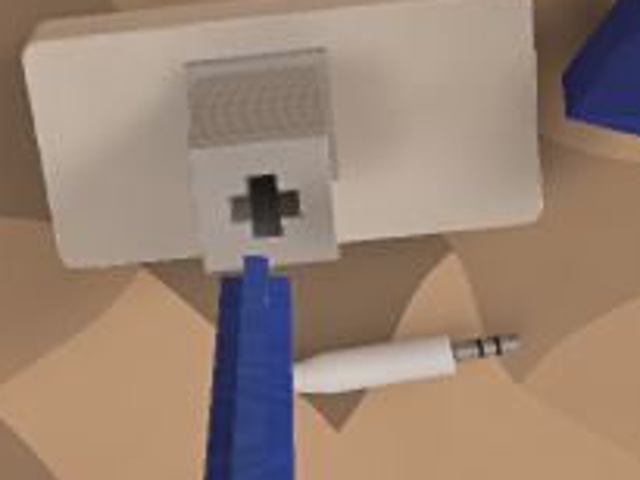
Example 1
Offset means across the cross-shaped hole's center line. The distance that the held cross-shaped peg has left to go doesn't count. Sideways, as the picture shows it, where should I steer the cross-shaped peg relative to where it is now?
Further right
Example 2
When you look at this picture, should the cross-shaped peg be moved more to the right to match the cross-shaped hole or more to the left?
right
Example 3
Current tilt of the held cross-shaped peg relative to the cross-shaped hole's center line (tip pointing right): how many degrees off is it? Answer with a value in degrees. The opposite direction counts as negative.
1
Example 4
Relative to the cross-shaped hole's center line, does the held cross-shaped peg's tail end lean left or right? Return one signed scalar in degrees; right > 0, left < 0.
-1
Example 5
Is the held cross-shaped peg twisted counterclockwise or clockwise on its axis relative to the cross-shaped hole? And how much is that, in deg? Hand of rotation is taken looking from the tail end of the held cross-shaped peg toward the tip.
7° clockwise
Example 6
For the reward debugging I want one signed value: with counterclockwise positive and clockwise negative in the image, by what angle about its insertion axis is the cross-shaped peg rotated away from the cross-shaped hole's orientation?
-7°
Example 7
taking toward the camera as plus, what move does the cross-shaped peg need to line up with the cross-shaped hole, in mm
+1 mm
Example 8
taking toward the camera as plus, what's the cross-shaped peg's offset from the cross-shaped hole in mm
-1 mm
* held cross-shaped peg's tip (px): x=255, y=286
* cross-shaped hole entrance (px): x=264, y=207
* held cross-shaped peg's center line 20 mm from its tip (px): x=252, y=387
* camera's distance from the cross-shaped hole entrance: 16.8 cm
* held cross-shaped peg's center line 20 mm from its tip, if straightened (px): x=256, y=387
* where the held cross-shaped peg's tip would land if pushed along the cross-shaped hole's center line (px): x=255, y=214
